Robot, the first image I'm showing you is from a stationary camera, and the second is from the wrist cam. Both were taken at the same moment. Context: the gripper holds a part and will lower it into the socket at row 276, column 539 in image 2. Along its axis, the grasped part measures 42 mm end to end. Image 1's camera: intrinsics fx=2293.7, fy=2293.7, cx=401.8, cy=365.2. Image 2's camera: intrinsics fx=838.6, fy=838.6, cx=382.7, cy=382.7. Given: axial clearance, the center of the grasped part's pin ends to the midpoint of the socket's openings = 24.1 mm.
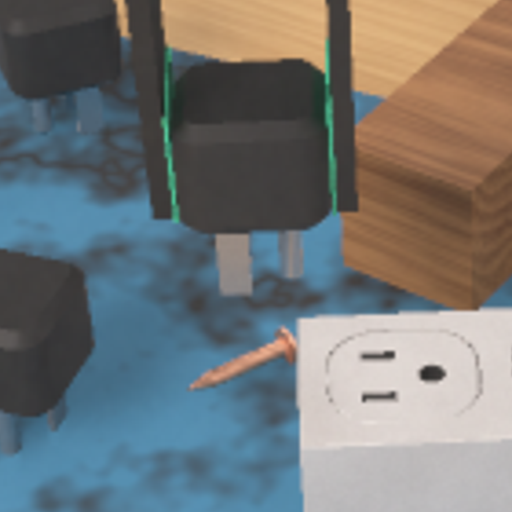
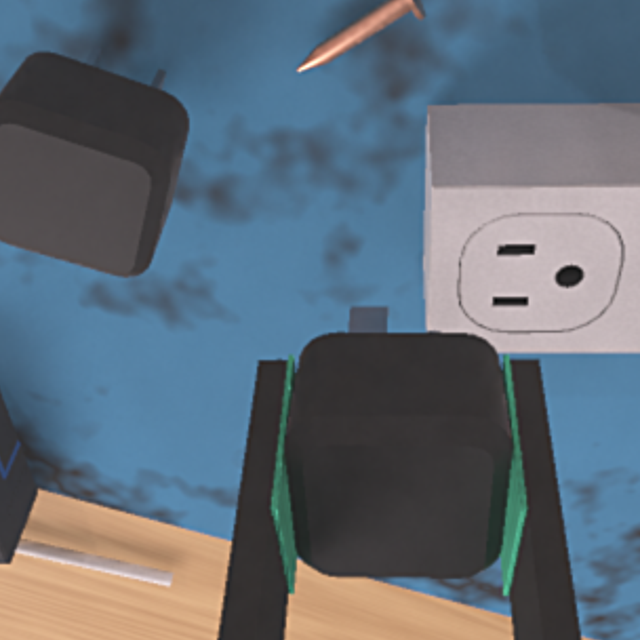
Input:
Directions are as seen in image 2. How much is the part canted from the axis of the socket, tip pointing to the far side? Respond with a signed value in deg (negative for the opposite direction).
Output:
+7
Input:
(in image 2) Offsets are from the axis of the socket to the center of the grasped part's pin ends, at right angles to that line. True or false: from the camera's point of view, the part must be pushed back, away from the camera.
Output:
True
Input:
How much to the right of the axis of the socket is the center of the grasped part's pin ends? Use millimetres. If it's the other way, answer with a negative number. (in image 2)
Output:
-26.6
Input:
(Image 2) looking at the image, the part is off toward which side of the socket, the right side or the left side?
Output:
the left side
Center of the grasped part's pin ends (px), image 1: (263, 275)
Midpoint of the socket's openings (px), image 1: (403, 375)
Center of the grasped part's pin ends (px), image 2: (399, 339)
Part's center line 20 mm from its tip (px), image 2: (399, 413)
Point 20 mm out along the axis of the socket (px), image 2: (552, 344)
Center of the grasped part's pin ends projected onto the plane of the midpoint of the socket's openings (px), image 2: (399, 257)
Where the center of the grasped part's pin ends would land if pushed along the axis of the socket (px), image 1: (270, 366)
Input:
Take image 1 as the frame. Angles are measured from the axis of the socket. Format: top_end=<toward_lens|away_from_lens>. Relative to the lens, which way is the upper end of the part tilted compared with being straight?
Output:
top_end=away_from_lens
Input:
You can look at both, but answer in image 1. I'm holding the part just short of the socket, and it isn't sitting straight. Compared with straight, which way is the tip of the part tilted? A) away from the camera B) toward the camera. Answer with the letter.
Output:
B
